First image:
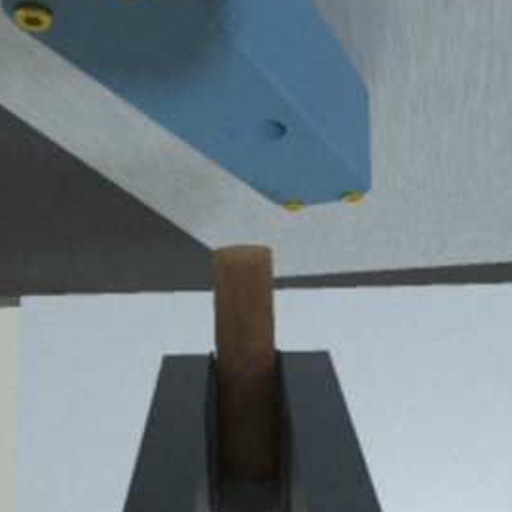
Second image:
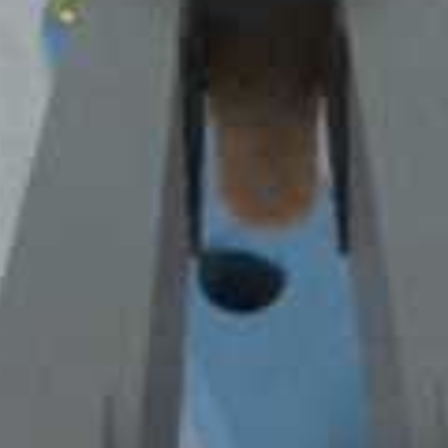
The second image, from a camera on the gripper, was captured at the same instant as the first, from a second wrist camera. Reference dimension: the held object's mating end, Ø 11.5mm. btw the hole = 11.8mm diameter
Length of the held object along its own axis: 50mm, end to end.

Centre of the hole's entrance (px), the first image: (256, 131)
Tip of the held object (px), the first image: (242, 250)
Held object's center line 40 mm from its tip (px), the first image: (248, 461)
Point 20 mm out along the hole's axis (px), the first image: (257, 231)
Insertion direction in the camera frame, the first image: [0.00, -1.00, 0.10]
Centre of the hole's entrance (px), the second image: (241, 270)
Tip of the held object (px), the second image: (267, 187)
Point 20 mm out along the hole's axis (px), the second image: (240, 194)
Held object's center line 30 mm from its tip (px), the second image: (262, 27)
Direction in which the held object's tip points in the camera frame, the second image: [0.08, 0.68, 0.73]
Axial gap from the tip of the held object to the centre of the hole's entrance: 24.2 mm
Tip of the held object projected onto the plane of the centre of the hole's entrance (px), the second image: (265, 280)
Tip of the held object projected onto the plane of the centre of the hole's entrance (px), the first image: (241, 129)
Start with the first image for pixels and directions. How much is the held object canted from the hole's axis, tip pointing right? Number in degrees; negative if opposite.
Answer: -1.4
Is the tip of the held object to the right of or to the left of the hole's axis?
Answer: Left
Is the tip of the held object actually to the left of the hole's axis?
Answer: Yes
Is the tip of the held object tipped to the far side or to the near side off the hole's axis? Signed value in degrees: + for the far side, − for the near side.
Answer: -1.9
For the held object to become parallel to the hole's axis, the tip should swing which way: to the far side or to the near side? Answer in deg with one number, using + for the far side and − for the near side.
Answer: 1.9
